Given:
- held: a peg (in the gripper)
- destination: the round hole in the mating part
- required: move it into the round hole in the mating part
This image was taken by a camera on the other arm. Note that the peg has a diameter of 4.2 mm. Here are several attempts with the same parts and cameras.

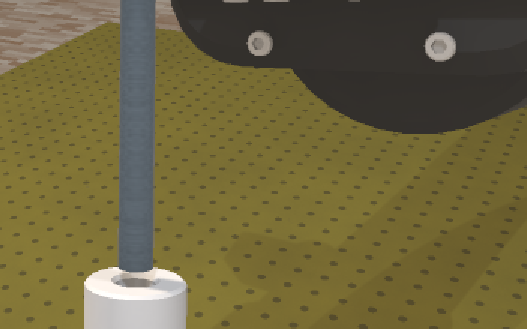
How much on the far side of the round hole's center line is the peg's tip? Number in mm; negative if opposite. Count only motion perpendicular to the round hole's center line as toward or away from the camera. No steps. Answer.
0
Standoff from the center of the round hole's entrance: 2 mm

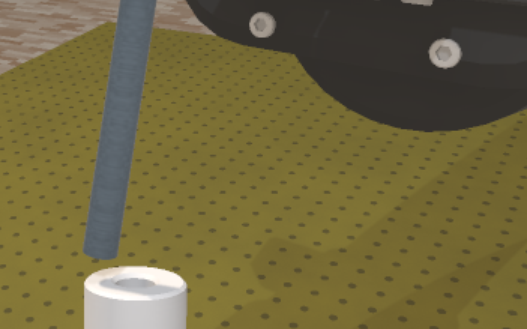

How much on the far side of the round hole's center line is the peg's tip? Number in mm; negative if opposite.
0
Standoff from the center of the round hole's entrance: 3 mm

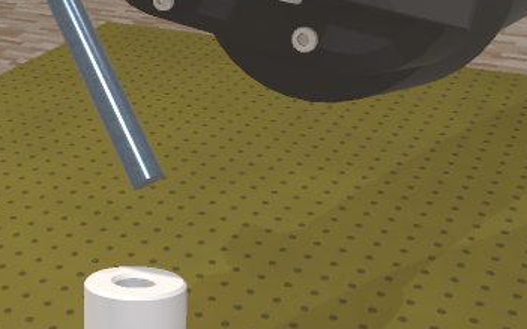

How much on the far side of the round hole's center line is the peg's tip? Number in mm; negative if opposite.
2
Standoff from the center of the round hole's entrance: 11 mm

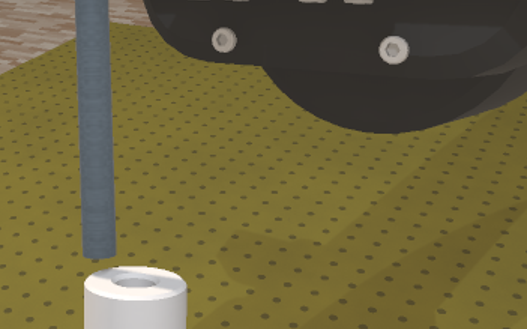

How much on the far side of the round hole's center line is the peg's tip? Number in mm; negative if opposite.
3
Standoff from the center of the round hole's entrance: 2 mm

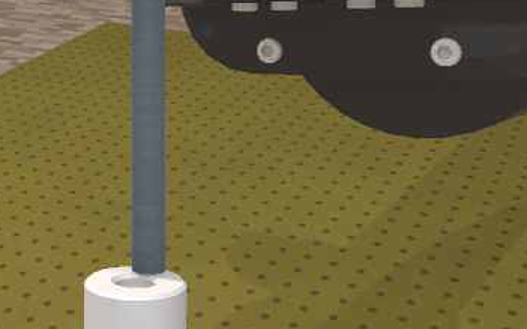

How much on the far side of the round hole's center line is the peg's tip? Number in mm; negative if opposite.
4
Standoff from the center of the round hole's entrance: 0 mm

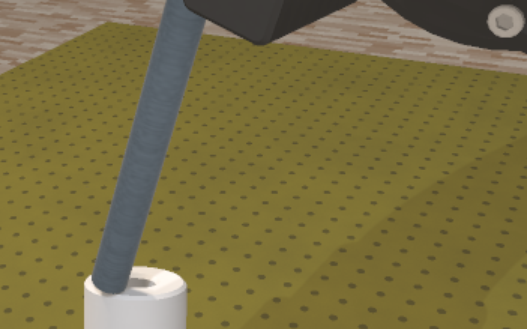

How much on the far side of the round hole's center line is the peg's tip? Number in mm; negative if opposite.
-4
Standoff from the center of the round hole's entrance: 1 mm

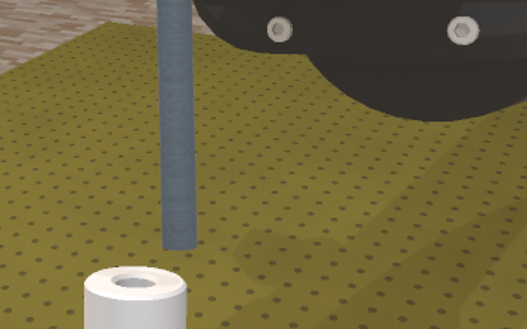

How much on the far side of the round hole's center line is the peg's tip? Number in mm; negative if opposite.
-1
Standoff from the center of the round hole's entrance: 4 mm

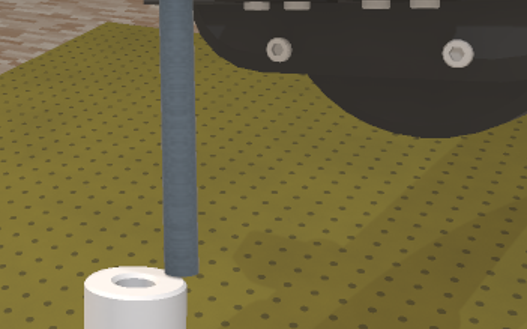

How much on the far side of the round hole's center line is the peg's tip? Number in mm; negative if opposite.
3
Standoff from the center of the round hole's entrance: 0 mm
